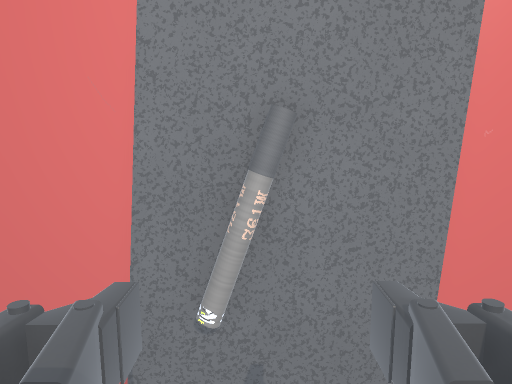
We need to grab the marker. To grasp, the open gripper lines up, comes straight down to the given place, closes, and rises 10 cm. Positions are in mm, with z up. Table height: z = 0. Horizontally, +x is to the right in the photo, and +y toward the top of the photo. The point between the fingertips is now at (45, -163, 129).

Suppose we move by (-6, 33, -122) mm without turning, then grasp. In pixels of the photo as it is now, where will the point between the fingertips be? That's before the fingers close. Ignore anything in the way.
(244, 165)

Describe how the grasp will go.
It's held firmly, and lifts cleanly.
